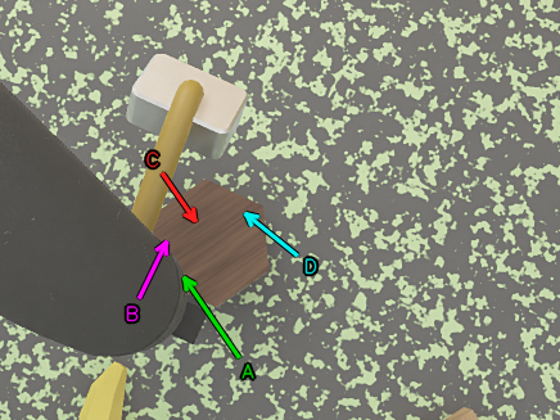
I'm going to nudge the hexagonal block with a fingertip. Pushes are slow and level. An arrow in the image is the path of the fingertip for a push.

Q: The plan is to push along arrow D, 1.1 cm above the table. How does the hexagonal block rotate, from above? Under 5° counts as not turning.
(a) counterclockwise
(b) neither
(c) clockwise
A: a
